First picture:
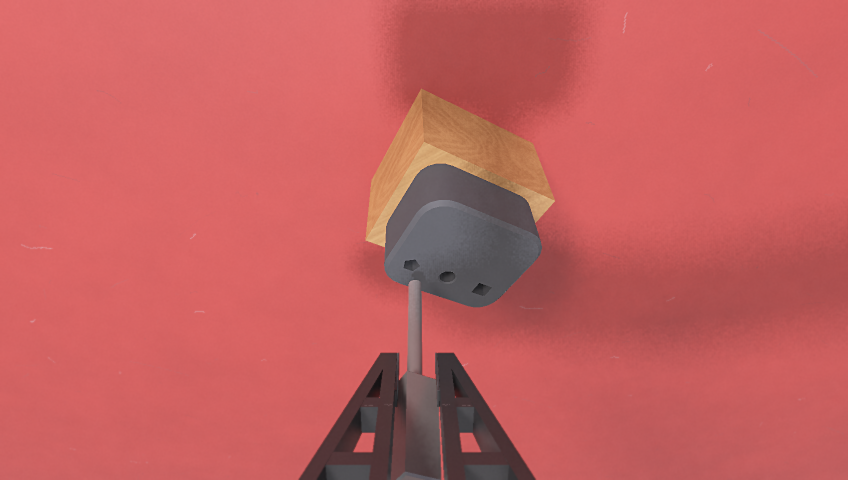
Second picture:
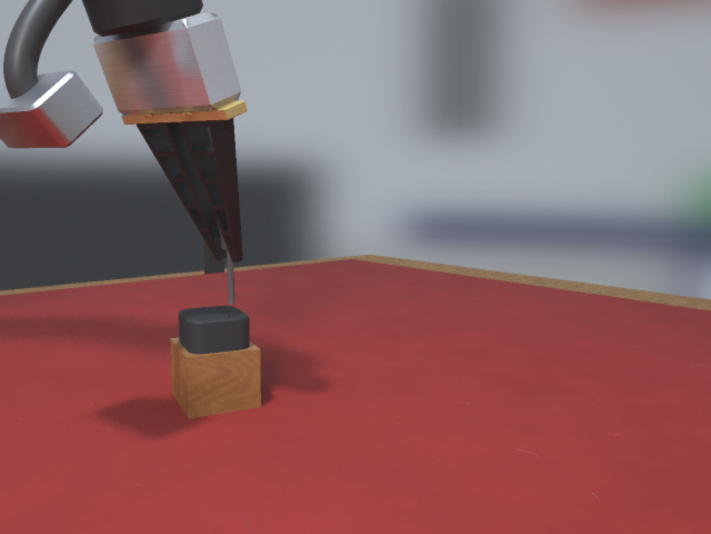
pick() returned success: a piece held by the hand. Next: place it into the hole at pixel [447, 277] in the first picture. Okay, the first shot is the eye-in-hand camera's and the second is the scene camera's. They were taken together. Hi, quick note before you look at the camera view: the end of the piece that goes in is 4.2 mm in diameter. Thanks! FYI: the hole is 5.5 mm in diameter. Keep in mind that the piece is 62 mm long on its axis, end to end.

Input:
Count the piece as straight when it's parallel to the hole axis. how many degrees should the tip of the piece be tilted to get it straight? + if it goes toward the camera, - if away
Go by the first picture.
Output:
+2.7°

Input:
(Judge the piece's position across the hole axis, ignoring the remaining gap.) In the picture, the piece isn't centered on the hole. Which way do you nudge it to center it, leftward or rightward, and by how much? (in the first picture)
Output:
Rightward, 10.9 mm

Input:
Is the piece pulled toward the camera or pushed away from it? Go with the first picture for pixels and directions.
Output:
pulled
